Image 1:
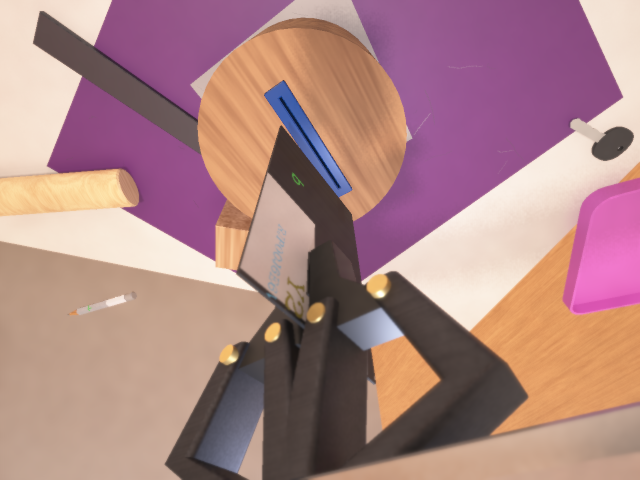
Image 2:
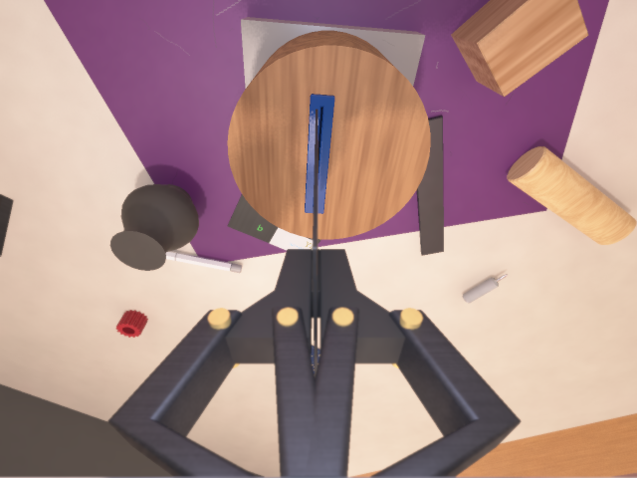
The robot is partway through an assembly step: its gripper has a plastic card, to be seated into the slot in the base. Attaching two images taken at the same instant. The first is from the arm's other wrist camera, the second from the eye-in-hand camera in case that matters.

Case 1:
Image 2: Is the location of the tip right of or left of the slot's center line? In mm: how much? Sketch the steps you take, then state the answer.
Tip at (316, 171), slot at (317, 162)
Gap along the axis ≈ 21.1 mm
Pushed straight in, it lands at (317, 152)
Its miss has a component of 0.9 px left
Scale that way ≈ 1.95 px/mm
Offset = 0.9 / 1.95 = 0.5 mm
=> 0.5 mm left
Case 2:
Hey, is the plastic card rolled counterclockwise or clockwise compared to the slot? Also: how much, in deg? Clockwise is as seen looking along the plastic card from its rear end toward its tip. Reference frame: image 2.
4° counterclockwise
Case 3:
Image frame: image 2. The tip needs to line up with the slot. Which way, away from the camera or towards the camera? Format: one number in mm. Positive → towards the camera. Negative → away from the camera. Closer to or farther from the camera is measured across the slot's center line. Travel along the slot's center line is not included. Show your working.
Image 2: tip at (316, 171), slot at (317, 162)
Image 1: tip at (319, 174), slot at (312, 147)
Let g be the gap along the axis, d the offset away from image 2's camera, and s the offset to the right in image 2
s ≈ -0.4 mm
In image 2 it looks 4.0 mm out along the axis: 0.42 g + 0.91 d = 4.0
In image 1 it looks 11.5 mm out along the axis: 0.38 g - 0.72 d + 0.58 s = 11.5
Solving: g = 20.9 mm, d = -5.3 mm
=> -5.3
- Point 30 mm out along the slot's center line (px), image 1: (311, 175)
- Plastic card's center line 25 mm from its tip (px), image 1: (319, 203)
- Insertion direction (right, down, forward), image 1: [0.00, -0.62, 0.78]
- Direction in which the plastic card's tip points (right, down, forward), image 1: [0.00, -0.62, 0.78]
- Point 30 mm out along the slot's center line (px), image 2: (317, 191)
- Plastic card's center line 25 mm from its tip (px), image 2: (316, 200)
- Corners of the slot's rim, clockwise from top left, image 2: (320, 109), (323, 109), (315, 204), (313, 204)
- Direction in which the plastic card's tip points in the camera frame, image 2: [0.00, -0.62, 0.78]
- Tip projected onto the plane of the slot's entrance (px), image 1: (319, 155)
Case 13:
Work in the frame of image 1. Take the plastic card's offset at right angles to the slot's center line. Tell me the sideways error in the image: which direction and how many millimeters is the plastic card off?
Right, 3.6 mm
